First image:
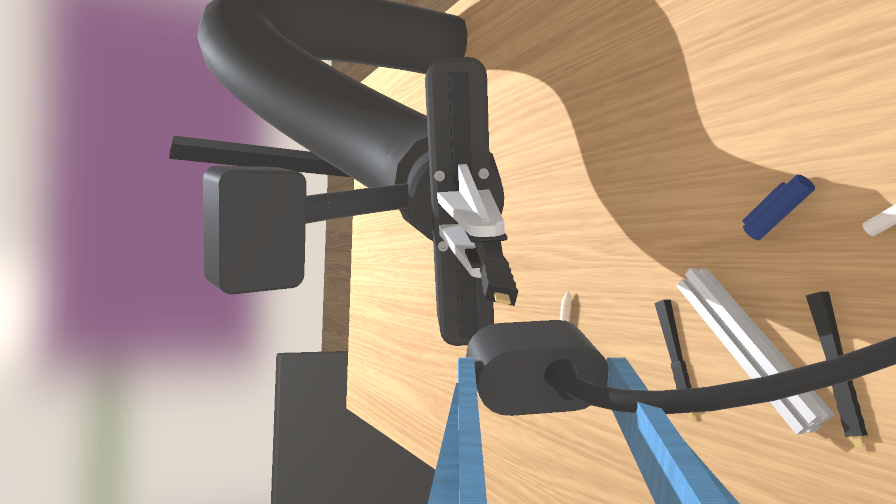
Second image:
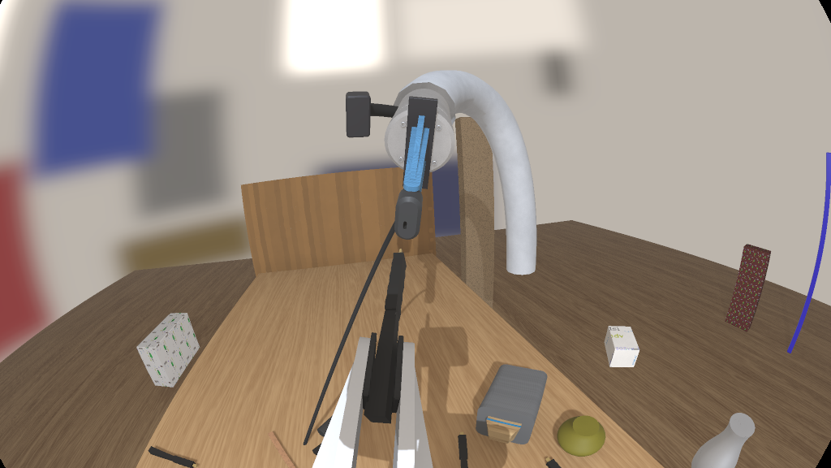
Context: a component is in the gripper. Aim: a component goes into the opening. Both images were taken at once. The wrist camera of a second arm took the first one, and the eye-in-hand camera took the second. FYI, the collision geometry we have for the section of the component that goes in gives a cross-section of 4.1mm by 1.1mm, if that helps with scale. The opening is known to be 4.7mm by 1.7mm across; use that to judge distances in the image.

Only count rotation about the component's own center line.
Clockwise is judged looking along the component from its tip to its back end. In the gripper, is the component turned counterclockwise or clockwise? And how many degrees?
clockwise, 15°
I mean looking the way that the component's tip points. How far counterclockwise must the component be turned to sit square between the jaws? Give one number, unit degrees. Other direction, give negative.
-15
